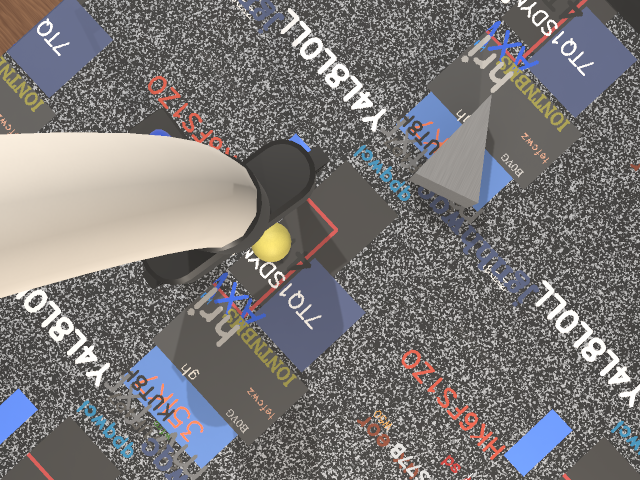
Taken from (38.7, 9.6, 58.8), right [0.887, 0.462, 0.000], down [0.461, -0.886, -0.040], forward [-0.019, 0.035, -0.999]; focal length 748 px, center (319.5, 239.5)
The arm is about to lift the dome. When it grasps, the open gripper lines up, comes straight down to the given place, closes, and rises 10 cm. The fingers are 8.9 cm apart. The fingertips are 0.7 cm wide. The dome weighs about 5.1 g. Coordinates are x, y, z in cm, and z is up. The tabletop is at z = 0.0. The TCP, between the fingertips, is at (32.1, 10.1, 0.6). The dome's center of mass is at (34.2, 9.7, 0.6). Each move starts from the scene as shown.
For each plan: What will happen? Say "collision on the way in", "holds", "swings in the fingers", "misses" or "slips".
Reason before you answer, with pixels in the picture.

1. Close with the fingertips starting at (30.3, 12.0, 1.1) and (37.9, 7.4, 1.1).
Open fingertips: (238, 192) and (297, 290)
Their height above the table: 1.1 cm
Way in: clear.
The fingers overlap it by 0.5 cm from their tips.
They meet a corner or a slope.
That's too steep for friction to hold.
Answer: slips

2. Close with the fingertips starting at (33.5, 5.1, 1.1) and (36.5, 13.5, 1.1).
Open fingertips: (234, 290) and (318, 211)
Their height above the table: 1.1 cm
Way in: clear.
The fingers overlap it by 0.4 cm from their tips.
They meet a corner or a slope.
That's too steep for friction to hold.
Answer: slips
